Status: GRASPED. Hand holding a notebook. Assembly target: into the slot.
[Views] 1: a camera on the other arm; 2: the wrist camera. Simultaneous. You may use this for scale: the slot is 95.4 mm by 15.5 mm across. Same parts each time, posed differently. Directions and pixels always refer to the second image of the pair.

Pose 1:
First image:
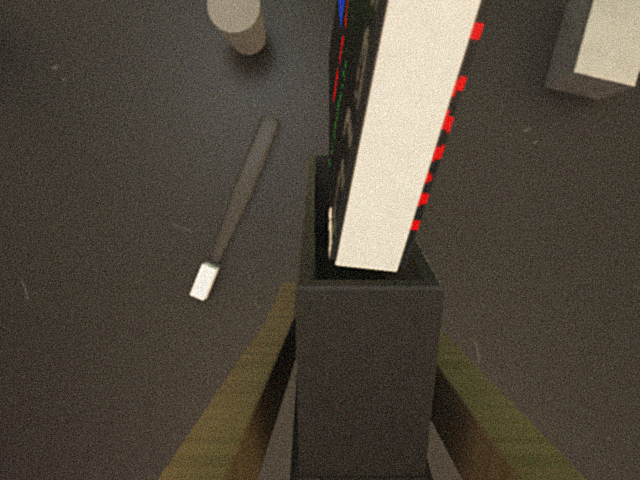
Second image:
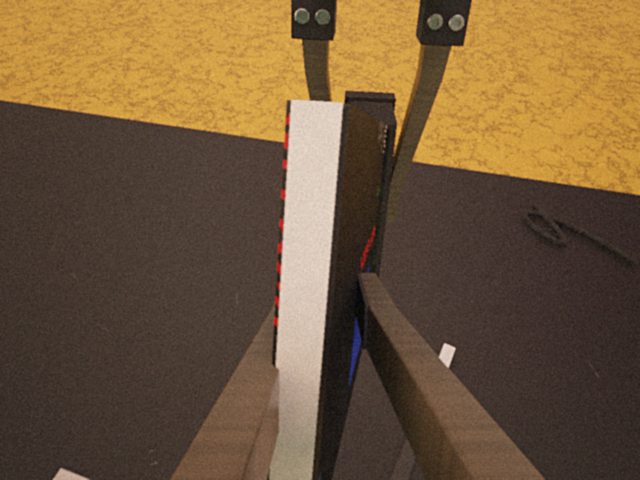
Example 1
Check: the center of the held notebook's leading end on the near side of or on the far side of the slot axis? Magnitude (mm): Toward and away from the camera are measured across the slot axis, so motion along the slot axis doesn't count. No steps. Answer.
Near side, 8 mm
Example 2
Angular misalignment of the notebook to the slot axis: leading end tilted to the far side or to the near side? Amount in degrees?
Far side, 18 deg
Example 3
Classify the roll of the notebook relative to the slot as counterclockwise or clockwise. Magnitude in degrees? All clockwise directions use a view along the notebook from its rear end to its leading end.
0 deg
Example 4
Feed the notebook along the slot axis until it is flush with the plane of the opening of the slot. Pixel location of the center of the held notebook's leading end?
[362, 219]
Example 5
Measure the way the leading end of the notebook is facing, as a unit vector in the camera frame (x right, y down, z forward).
[0.19, -0.21, 0.96]

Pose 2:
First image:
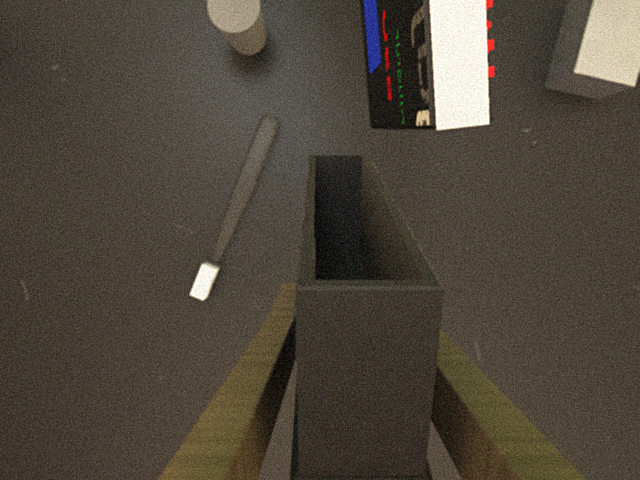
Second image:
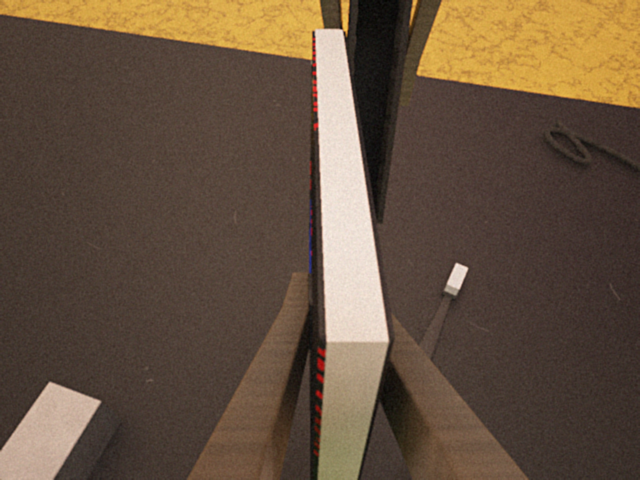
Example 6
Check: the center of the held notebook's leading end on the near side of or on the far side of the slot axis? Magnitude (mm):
Far side, 13 mm
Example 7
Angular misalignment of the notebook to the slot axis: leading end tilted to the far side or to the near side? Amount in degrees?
Near side, 7 deg
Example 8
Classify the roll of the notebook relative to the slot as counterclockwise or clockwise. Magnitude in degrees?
0 deg
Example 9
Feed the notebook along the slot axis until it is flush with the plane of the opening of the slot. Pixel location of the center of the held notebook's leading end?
[326, 140]
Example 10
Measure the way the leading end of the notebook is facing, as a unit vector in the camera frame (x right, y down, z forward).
[-0.02, -0.69, 0.72]

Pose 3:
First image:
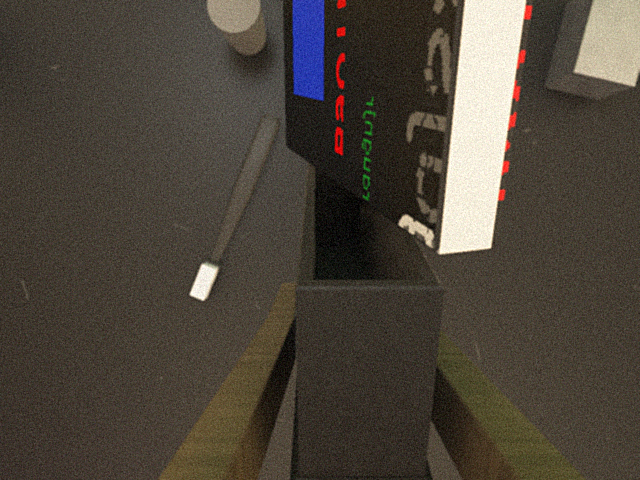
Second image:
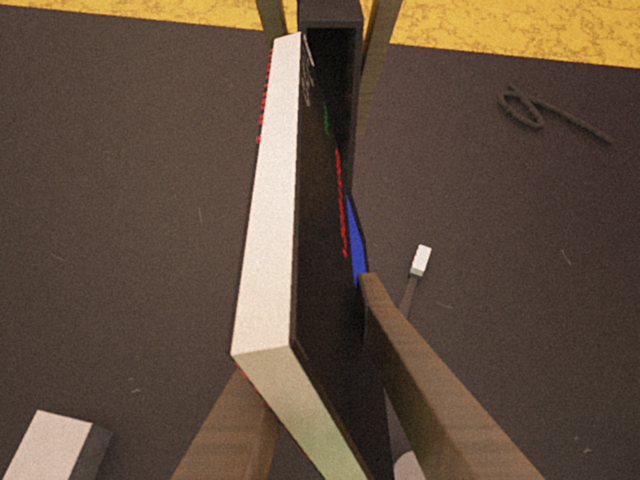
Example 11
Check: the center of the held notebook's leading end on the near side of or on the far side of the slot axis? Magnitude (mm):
Near side, 4 mm
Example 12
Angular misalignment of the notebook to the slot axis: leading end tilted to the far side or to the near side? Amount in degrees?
0 deg
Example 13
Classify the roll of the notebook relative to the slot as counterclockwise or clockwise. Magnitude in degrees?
Counterclockwise, 16 deg
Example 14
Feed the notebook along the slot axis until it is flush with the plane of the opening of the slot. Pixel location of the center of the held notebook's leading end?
[326, 149]
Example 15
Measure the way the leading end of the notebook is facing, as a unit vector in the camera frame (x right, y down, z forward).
[-0.01, -0.69, 0.72]

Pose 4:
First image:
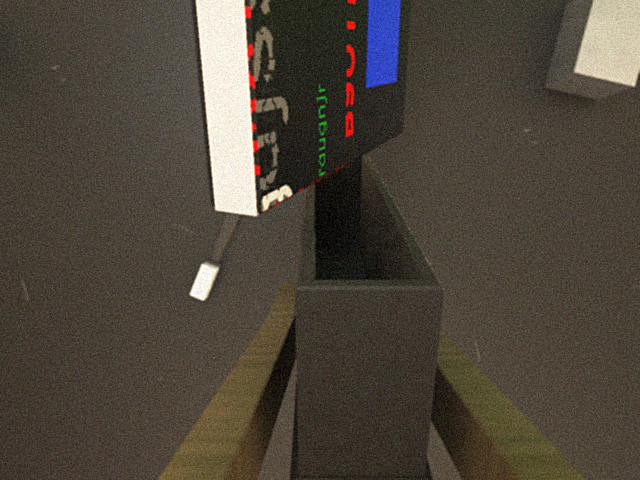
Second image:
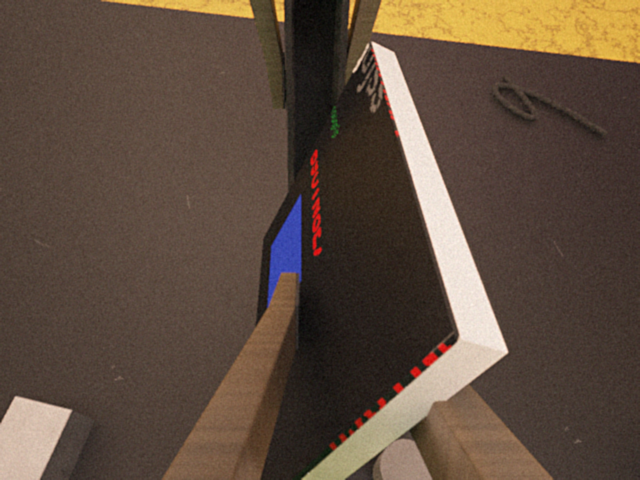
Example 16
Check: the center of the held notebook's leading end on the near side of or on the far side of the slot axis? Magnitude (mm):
Far side, 9 mm
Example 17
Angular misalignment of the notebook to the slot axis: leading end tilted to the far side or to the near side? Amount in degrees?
Far side, 1 deg
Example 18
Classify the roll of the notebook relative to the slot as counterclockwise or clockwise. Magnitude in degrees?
Clockwise, 24 deg
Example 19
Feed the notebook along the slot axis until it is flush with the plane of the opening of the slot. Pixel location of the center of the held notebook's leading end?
[319, 149]
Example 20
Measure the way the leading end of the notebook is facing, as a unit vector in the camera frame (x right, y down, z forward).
[-0.03, -0.68, 0.73]

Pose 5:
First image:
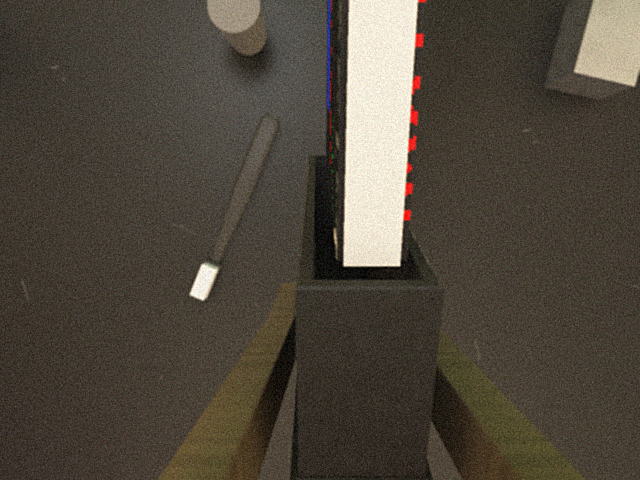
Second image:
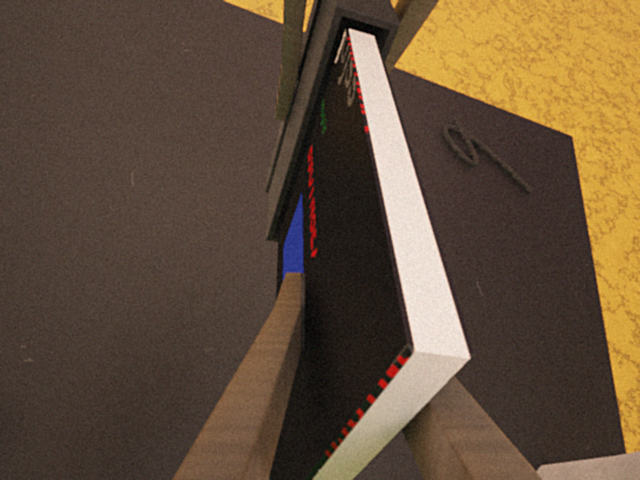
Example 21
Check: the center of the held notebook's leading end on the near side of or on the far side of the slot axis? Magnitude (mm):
0 mm
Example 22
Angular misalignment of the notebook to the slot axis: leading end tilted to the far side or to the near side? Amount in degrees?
0 deg
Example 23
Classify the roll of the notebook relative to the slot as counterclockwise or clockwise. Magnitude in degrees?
0 deg
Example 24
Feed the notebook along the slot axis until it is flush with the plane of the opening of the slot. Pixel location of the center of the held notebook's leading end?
[319, 152]
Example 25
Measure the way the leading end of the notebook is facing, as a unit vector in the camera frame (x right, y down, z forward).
[-0.03, -0.71, 0.71]
